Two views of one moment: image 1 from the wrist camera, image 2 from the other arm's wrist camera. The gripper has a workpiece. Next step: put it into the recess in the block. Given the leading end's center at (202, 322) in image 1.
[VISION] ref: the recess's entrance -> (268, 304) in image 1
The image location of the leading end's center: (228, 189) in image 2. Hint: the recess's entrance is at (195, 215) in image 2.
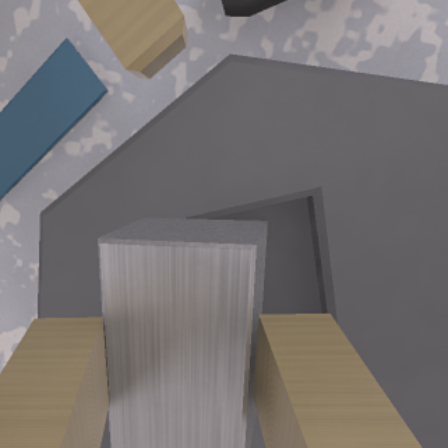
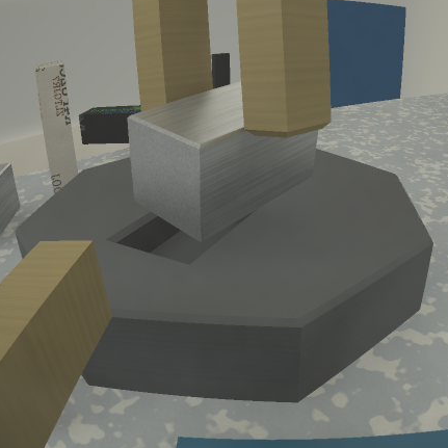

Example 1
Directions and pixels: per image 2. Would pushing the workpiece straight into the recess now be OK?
No. Swing the workpiece's back end 3.0° left and 8.7° away from the camera, pivoting on its leading end. Roll it 12.7° counterclockwise, as seen from its back end. Shift the workpiece 11.3 mm left and 13.2 mm away from the camera. Then slide it straight in.
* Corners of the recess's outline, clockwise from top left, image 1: (193, 223), (314, 196), (336, 378), (231, 392)
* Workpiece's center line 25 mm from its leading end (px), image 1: (176, 366)
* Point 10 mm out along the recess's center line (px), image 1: (271, 320)
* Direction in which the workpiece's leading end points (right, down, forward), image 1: [0.29, -0.33, 0.90]
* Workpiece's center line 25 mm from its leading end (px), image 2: (230, 115)
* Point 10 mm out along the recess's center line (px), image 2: (193, 189)
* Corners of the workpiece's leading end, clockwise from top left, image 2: (138, 203), (247, 152), (308, 178), (201, 242)
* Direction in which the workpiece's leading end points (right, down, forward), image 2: [-0.08, 0.81, 0.58]
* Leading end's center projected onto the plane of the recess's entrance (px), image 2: (229, 230)
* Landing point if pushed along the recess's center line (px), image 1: (205, 300)
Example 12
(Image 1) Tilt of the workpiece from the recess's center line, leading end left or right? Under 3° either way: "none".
Right
